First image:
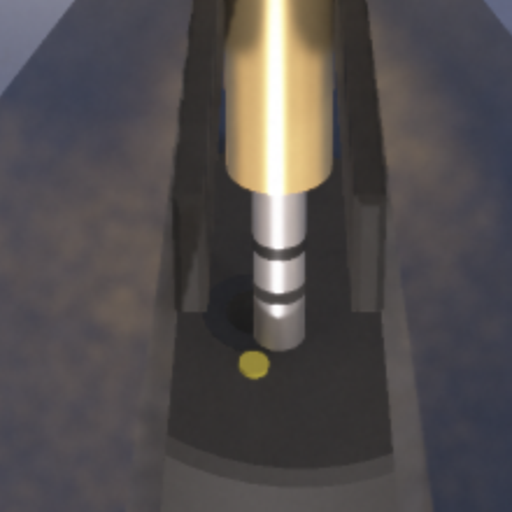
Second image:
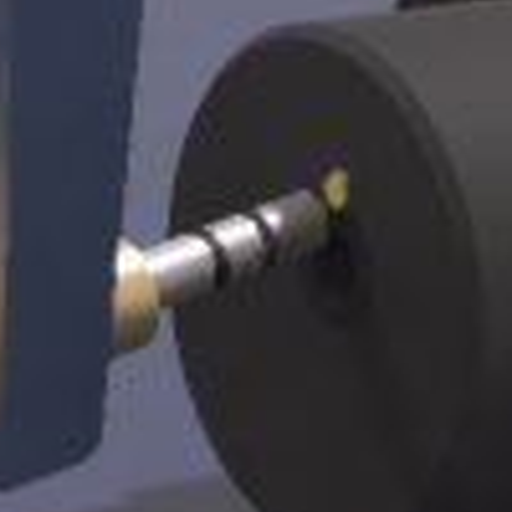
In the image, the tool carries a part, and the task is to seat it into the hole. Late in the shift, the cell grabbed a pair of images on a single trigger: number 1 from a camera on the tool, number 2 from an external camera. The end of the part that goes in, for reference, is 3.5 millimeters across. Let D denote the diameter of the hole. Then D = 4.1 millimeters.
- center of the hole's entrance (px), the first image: [254, 312]
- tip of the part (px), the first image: [279, 340]
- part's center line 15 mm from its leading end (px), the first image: [279, 151]
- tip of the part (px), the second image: [316, 217]
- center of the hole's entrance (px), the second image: [335, 268]
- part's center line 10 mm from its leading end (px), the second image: [177, 270]
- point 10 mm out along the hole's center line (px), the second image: [187, 290]
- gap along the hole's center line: 0 mm
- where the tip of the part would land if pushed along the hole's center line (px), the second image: [322, 216]
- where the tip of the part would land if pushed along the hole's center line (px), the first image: [278, 344]
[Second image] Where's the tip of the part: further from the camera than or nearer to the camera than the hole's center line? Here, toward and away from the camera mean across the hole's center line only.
further
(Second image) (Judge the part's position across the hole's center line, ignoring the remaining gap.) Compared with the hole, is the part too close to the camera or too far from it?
Too far
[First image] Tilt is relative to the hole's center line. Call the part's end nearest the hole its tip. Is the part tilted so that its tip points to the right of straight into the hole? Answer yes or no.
yes
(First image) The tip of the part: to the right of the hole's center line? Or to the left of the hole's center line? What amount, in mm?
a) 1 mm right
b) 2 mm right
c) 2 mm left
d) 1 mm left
b
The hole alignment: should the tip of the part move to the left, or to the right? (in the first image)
left
